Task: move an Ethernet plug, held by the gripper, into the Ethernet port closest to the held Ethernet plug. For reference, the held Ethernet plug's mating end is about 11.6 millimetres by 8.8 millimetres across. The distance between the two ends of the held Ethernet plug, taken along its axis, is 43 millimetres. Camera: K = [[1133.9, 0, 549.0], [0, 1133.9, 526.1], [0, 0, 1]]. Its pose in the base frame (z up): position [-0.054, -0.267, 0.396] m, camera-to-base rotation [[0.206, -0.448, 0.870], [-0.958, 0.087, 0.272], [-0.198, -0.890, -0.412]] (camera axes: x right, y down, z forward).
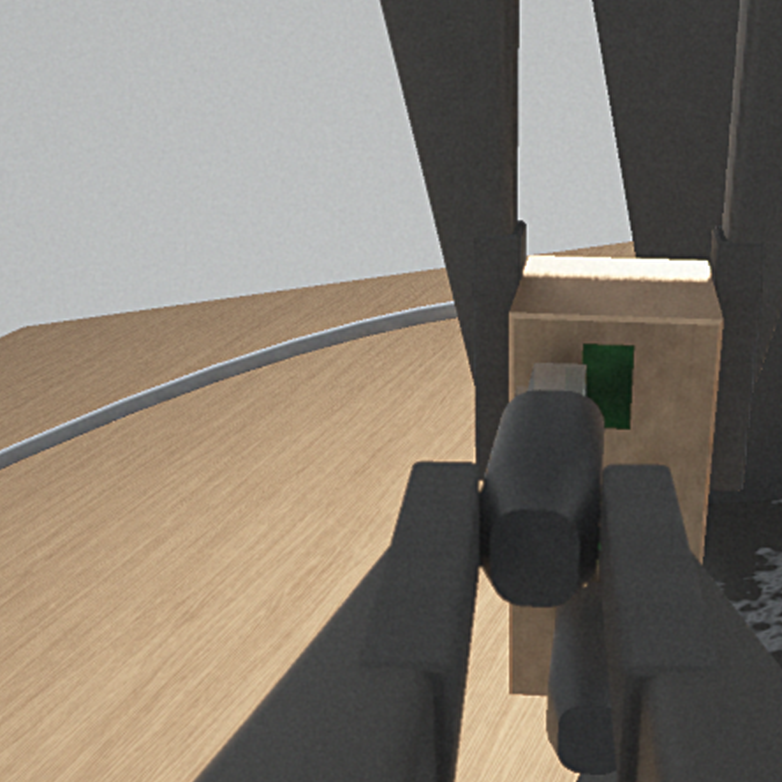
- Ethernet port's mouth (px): (606, 387)
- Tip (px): (559, 406)
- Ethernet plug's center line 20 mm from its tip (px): (549, 465)
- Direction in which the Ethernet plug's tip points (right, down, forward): [0.06, -0.43, 0.90]
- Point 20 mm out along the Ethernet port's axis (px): (604, 442)
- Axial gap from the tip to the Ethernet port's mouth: 5 mm
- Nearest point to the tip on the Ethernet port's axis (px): (606, 400)
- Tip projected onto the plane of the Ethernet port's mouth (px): (561, 392)
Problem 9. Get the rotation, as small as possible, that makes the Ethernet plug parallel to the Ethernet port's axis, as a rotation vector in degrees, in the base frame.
[0, 0, 0]
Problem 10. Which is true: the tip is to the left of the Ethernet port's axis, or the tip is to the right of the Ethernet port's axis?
Left
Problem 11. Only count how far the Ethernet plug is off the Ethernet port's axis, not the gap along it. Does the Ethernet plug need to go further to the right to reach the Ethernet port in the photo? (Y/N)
Y
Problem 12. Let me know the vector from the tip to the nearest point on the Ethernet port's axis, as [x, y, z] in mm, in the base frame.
[0.9, -6.0, -0.4]
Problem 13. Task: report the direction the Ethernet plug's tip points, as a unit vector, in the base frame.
[0.99, 0.15, 0.00]
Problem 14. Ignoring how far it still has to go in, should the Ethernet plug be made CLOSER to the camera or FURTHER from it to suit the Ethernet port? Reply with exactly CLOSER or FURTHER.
CLOSER
